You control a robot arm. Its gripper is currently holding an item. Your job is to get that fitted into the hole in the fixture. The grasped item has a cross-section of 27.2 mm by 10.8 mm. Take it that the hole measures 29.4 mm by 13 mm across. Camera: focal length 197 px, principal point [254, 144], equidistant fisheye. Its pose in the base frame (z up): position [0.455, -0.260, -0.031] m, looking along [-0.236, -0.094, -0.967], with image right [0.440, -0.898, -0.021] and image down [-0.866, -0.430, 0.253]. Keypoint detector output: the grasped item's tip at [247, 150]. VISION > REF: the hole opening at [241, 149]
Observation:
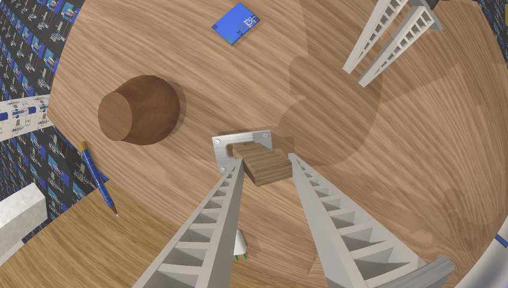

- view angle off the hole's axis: 17°

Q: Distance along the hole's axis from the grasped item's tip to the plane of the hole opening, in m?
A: Unclear at this size: roughly 0.0000 to 0.0170 m. A closer look would help.
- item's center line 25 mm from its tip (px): [255, 158]

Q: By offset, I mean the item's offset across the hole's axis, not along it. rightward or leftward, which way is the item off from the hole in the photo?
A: rightward

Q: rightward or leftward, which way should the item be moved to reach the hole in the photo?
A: leftward
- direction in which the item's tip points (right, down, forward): [-0.31, -0.21, 0.93]

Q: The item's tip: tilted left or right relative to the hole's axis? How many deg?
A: left, 18°
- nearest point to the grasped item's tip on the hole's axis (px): [240, 153]

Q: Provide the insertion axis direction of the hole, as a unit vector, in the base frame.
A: [0.00, 0.00, -1.00]

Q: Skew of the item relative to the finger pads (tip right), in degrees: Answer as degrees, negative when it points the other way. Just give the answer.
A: -19
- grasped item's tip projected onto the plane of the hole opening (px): [247, 147]

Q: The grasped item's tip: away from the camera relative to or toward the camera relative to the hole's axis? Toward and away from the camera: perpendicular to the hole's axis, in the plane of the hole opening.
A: toward

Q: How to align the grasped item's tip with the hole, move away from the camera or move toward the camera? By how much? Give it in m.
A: away, 0.0042 m

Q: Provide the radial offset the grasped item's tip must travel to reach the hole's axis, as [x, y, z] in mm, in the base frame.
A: [-5.3, 4.5, 0.0]
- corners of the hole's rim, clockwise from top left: [226, 145], [255, 141], [256, 154], [228, 157]

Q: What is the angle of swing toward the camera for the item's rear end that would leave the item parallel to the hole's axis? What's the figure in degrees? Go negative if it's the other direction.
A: -6

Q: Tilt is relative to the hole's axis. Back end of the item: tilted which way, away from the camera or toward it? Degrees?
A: Toward the camera, 6°
